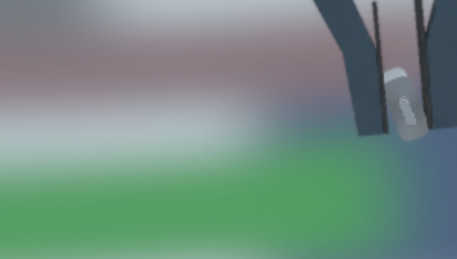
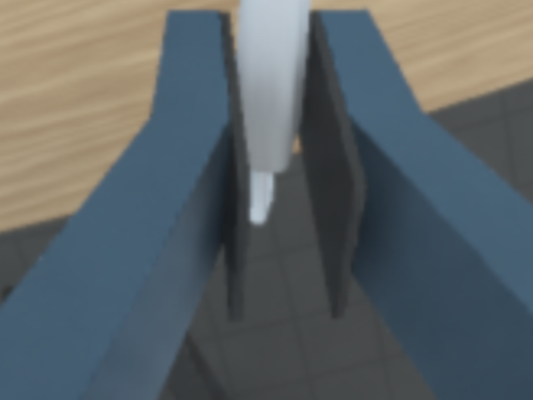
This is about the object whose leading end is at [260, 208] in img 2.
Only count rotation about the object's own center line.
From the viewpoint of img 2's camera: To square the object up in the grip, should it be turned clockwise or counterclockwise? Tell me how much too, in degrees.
16° counterclockwise

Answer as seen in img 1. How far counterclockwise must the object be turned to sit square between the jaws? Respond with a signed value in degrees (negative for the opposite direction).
-16

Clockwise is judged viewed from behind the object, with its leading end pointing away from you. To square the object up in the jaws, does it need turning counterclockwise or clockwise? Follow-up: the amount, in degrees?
16° counterclockwise

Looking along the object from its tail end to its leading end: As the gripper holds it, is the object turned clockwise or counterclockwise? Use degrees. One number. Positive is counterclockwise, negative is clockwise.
-16
